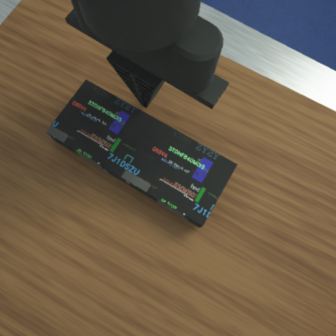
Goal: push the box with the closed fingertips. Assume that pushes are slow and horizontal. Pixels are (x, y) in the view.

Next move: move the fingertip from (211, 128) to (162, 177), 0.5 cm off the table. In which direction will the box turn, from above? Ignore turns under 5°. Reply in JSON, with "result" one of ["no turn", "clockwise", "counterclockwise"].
{"result": "clockwise"}
